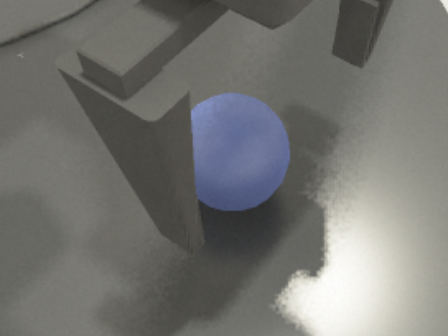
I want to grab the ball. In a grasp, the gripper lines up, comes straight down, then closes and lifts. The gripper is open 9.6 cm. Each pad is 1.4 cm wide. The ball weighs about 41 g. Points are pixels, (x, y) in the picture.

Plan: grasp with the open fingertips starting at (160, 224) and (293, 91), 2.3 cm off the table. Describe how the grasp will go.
It's held firmly, and lifts cleanly.
